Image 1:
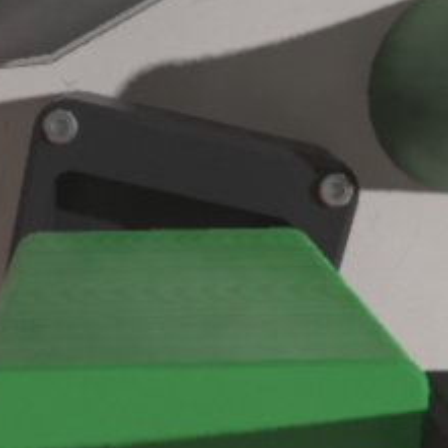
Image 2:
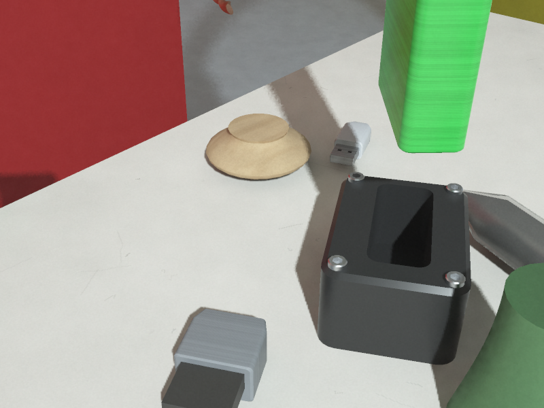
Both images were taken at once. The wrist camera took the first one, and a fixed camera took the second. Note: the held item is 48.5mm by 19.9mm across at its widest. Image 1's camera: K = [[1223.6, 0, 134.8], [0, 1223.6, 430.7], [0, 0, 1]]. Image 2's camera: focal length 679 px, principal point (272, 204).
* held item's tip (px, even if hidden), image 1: (163, 289)
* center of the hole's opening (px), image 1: (166, 247)
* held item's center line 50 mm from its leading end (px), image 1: (179, 373)
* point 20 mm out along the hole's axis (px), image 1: (166, 265)
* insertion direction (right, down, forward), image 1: [0.03, -0.31, 0.95]
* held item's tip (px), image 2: (417, 114)
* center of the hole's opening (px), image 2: (402, 222)
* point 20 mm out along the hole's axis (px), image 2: (408, 174)
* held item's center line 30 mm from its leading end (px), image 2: (429, 25)
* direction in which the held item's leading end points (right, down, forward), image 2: [0.00, 0.80, 0.59]
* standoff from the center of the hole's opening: 42.6 mm
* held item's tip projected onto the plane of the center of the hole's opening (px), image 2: (402, 221)
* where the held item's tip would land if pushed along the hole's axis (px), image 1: (165, 245)
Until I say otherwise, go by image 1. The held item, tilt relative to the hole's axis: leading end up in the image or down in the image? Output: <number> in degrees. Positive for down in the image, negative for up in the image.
-0.6
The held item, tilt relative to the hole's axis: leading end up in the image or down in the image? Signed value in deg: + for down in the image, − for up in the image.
-0.6
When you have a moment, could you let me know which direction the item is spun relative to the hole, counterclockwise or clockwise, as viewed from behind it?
Counterclockwise
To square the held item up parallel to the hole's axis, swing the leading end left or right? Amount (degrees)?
right, 2.7°
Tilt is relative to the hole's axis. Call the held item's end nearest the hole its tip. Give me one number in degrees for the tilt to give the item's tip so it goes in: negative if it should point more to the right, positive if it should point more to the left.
-2.7°
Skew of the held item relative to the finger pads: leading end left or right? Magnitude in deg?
left, 3.4°
